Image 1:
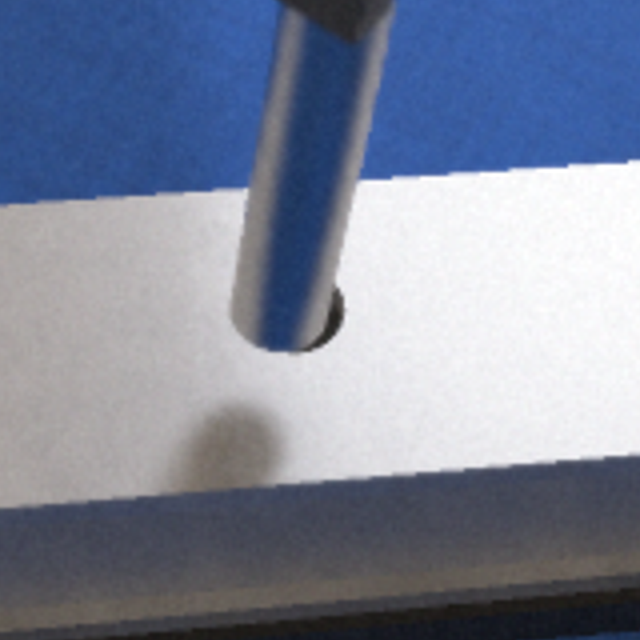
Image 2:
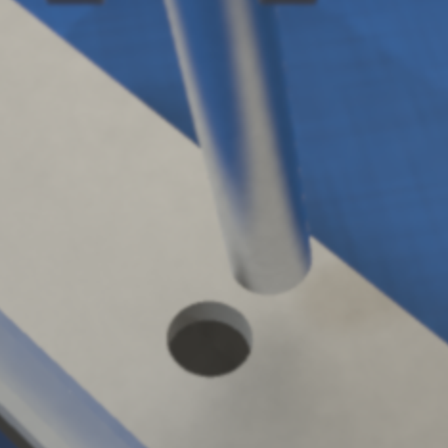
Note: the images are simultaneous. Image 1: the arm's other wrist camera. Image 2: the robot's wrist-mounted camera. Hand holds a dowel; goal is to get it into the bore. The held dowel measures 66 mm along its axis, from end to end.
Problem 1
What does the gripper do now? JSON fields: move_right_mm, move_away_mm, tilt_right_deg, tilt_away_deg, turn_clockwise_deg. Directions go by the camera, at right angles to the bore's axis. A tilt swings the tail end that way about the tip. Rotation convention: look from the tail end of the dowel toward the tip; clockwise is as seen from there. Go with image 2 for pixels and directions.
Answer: {"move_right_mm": -5.4, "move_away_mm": -3.1, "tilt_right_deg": 9, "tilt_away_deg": 1, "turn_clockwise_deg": 0}
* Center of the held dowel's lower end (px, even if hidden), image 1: (277, 318)
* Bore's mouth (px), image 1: (295, 308)
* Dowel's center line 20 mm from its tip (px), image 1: (308, 156)
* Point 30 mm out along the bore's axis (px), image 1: (302, 107)
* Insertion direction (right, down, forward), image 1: [-0.06, 0.58, 0.81]
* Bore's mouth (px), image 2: (209, 338)
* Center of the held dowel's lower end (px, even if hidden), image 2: (271, 263)
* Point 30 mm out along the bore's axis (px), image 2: (216, 150)
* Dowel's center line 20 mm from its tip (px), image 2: (246, 131)
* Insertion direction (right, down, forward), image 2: [0.00, 0.57, 0.82]
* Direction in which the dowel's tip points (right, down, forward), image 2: [0.16, 0.56, 0.81]
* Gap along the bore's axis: 9.3 mm
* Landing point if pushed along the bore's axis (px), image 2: (266, 315)
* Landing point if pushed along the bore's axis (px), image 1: (276, 372)
